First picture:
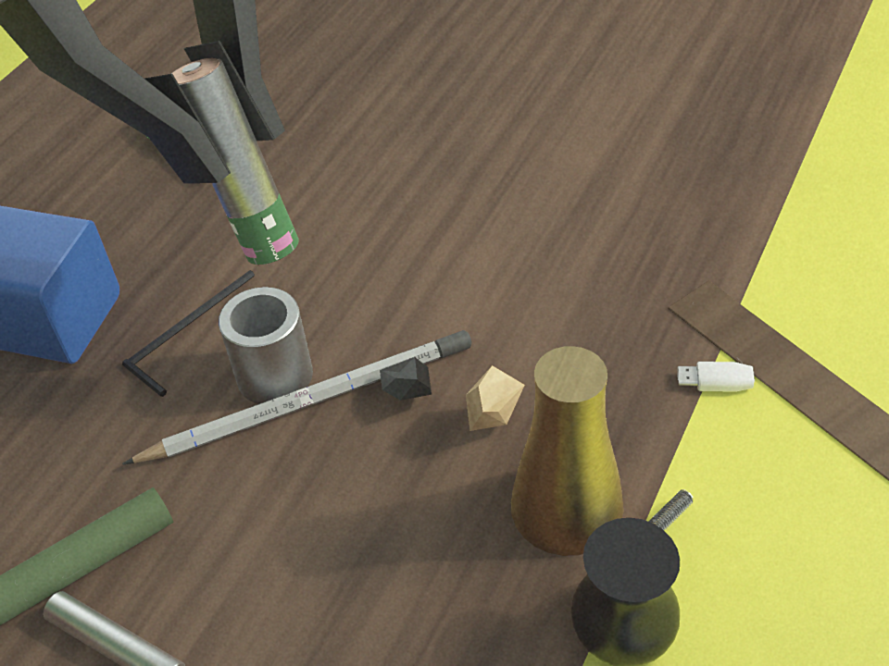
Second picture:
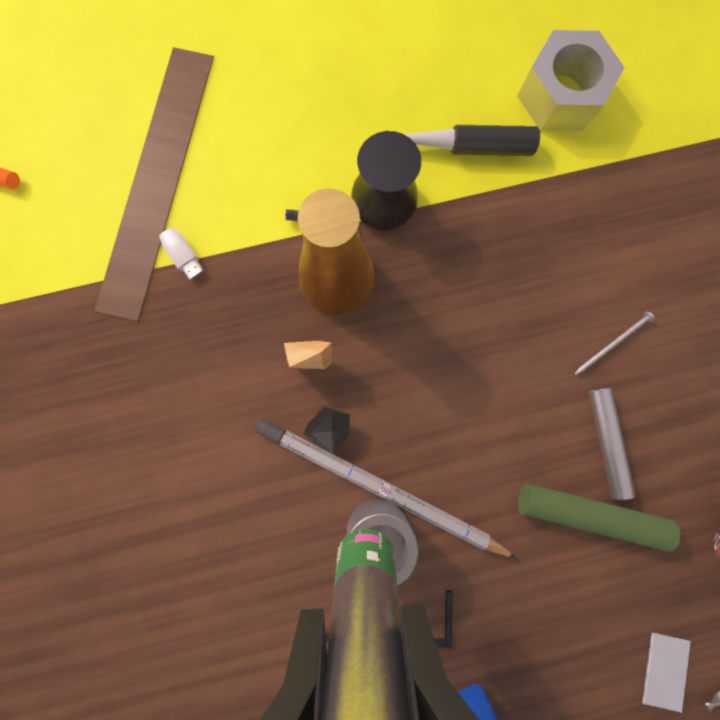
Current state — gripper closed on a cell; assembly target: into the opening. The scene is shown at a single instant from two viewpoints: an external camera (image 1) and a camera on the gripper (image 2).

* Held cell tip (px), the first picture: (273, 249)
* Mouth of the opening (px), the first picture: (258, 315)
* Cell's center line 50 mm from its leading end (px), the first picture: (212, 115)
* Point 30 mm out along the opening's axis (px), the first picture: (241, 254)
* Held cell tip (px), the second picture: (366, 553)
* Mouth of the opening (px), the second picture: (381, 551)
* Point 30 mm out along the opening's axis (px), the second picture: (387, 578)
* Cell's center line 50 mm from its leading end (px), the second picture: (365, 694)
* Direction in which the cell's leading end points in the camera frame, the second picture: [0.02, -0.21, 0.98]
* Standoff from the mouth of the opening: 31.8 mm
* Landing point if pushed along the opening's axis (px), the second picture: (364, 529)
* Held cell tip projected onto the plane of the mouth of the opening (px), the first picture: (288, 314)

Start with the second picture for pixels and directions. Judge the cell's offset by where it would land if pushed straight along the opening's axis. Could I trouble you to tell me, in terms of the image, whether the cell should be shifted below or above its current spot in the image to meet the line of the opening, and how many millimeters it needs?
Below, 8.3 mm

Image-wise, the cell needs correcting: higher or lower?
Lower

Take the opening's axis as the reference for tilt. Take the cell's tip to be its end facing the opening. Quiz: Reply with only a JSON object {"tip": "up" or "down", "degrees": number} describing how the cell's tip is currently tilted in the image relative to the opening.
{"tip": "up", "degrees": 18.7}

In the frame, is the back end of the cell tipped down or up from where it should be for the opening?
down
